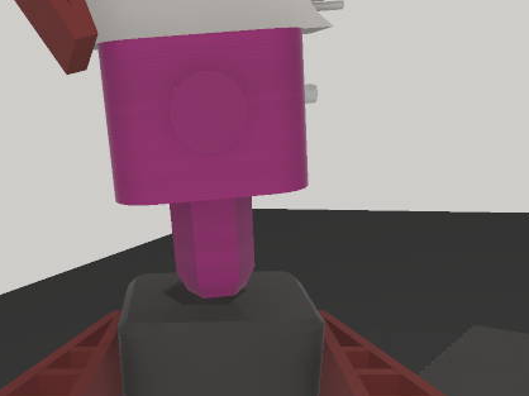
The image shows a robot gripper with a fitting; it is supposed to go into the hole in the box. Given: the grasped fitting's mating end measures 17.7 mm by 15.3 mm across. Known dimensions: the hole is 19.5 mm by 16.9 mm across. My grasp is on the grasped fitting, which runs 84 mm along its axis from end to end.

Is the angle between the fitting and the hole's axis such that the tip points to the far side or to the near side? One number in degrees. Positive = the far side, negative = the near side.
1

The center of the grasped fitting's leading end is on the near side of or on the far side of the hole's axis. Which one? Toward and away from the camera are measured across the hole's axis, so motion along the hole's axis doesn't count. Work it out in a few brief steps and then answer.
Tip at (217, 287), hole at (204, 290)
Gap along the axis ≈ 3.3 mm
Pushed straight in, it lands at (217, 301)
Its miss has a component of 10.3 px to the near side
Scale that way ≈ 1.5 px/mm
Offset = 10.3 / 1.5 = 6.9 mm
=> near side

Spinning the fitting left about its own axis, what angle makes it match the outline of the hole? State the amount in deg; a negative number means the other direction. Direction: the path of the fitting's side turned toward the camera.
1
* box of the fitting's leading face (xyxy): [190, 278, 244, 298]
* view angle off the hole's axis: 70°
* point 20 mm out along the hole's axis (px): (203, 208)
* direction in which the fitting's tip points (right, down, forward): [0.07, 0.91, 0.41]
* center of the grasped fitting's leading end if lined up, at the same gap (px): (203, 277)
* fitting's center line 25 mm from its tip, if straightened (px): (217, 176)
